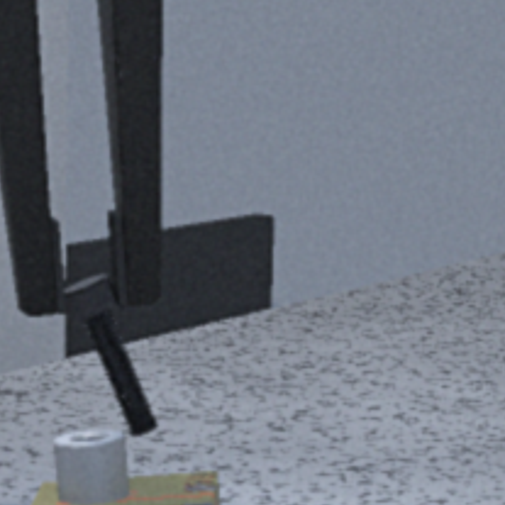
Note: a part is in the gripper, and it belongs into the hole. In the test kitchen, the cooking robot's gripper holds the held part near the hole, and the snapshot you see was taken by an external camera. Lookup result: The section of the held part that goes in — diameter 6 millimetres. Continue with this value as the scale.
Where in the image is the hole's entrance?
(89, 437)

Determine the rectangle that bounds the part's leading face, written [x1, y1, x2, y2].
[131, 424, 159, 437]

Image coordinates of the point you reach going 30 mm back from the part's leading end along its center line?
(85, 288)

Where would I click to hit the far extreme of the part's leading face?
(144, 428)

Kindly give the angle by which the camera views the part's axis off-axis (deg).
78 deg

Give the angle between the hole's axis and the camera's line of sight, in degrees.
79 deg

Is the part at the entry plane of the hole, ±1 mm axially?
yes

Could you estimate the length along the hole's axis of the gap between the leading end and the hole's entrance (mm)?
1.0 mm

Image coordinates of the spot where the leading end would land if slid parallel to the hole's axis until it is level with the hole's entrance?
(145, 436)

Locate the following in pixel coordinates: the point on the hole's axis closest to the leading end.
(88, 432)

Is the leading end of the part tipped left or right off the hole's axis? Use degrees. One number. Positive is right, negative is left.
+17

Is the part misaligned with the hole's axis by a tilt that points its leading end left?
no

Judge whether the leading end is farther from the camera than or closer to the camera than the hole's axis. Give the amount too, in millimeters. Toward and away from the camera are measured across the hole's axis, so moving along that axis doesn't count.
Hard to tell from this view: probably between 8.0 mm closer and 3.0 mm farther. A closer look or another angle would help.

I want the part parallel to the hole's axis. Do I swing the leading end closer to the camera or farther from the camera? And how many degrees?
closer, 1 deg

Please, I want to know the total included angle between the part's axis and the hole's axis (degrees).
18 deg
